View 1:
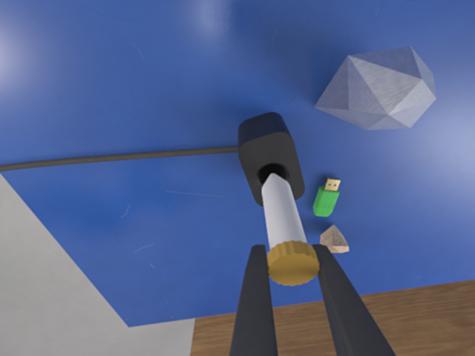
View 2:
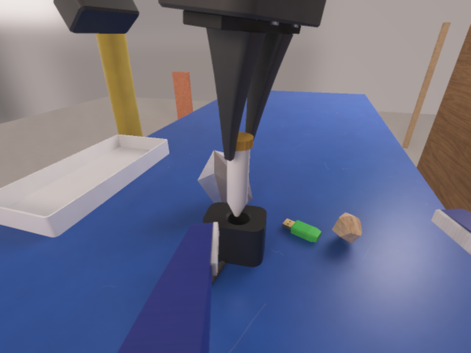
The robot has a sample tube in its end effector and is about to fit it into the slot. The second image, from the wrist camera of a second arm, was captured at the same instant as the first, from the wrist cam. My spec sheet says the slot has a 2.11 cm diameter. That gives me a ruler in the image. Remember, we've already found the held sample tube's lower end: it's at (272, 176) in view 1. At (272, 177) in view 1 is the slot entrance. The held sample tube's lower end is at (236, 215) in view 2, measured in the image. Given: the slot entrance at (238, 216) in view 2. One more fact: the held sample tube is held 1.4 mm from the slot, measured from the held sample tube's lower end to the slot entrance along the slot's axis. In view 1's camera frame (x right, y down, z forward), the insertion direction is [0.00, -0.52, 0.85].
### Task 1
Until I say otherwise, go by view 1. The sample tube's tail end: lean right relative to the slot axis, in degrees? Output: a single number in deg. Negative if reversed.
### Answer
-1
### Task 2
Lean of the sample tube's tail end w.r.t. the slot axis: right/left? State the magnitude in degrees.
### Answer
left, 1 deg
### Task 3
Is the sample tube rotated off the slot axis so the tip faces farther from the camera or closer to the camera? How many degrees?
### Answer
closer, 2 deg
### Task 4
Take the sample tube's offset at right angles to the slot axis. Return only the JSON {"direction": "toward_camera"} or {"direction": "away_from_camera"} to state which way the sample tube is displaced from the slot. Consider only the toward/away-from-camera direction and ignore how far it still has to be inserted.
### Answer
{"direction": "toward_camera"}
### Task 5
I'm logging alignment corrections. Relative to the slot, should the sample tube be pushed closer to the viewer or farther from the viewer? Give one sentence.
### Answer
It should be pushed farther from the viewer.
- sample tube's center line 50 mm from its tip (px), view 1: (283, 224)
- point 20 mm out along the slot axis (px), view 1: (276, 192)
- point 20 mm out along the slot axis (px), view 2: (238, 199)
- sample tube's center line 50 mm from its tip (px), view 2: (238, 169)
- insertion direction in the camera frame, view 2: [0.01, 0.88, 0.48]
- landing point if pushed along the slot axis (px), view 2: (236, 216)
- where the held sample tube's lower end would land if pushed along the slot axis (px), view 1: (272, 175)
